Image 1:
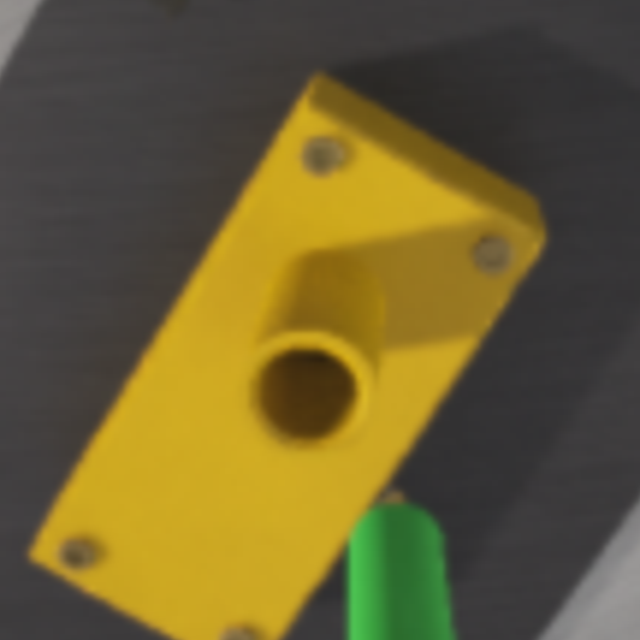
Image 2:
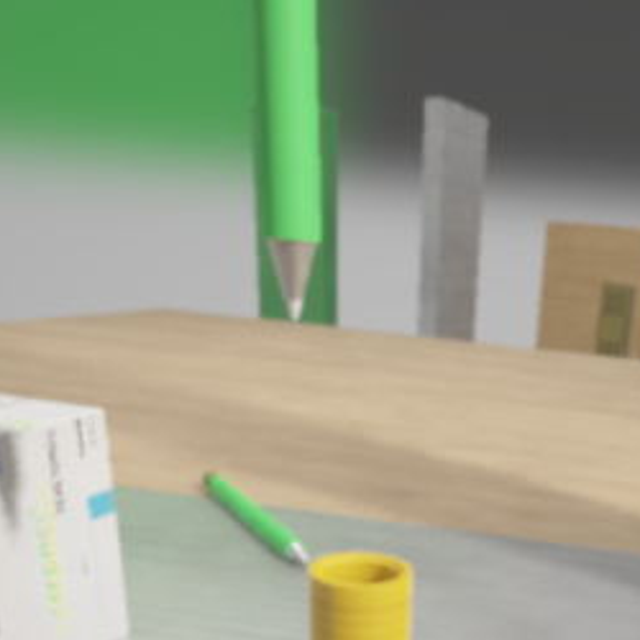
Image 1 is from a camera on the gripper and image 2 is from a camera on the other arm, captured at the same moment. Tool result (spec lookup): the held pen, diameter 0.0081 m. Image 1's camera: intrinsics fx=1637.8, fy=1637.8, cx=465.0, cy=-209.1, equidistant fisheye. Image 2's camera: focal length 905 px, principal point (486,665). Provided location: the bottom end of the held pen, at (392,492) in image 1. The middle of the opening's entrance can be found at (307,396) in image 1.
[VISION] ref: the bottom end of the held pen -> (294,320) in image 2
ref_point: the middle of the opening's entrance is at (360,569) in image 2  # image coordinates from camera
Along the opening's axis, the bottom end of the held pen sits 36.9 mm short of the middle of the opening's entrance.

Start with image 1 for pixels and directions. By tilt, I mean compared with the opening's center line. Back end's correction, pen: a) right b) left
b
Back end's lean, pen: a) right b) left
a
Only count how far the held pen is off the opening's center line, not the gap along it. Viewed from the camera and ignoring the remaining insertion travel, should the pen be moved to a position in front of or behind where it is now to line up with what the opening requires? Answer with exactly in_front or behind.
behind
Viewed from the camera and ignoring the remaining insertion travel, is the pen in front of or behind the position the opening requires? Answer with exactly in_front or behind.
in_front
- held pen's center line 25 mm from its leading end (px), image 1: (400,618)
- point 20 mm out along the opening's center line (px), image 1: (295,463)
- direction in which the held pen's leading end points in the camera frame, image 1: [-0.07, -0.02, 1.00]
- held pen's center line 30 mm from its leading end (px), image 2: (286,83)
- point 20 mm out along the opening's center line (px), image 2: (362,445)
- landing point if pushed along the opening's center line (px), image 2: (299,556)
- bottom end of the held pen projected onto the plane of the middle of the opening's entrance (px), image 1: (397,363)
